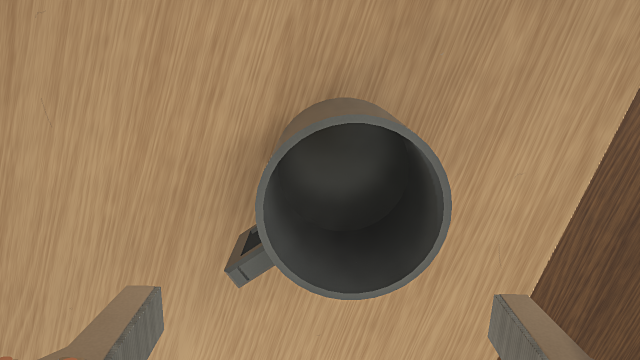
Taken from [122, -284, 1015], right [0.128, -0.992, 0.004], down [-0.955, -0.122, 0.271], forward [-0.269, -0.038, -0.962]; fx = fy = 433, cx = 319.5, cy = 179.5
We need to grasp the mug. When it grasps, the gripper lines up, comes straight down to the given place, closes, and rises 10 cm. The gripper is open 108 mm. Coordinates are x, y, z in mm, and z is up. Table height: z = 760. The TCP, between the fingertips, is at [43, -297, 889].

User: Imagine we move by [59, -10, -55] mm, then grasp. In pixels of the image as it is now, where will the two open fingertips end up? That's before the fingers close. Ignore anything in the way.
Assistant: [237, 113] and [496, 120]

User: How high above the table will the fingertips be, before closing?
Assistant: 75 mm

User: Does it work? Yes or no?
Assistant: No
